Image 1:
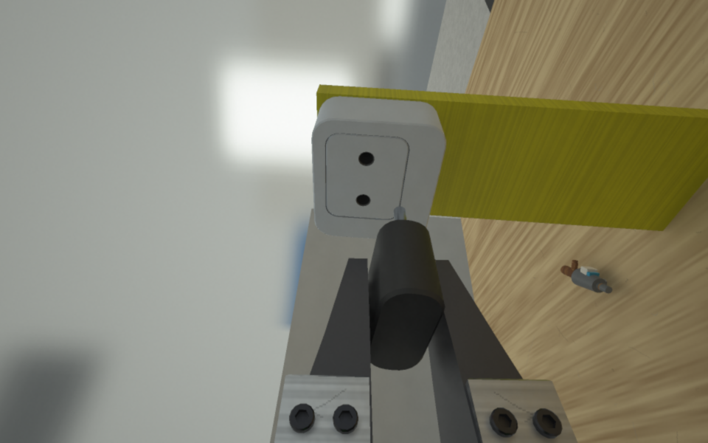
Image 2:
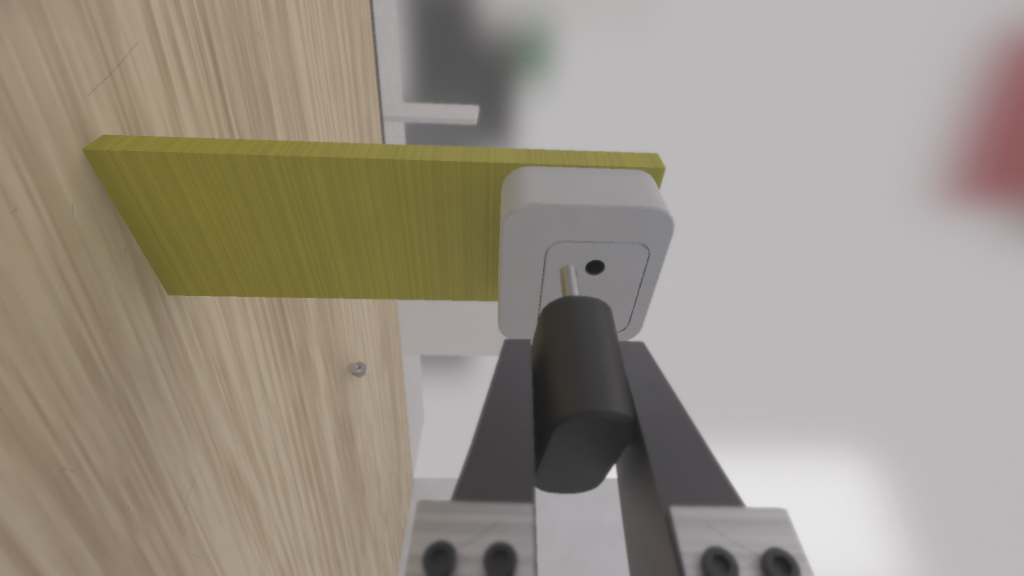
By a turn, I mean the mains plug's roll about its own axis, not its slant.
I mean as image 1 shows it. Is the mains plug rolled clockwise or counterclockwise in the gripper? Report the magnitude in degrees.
Clockwise, 7.6 deg
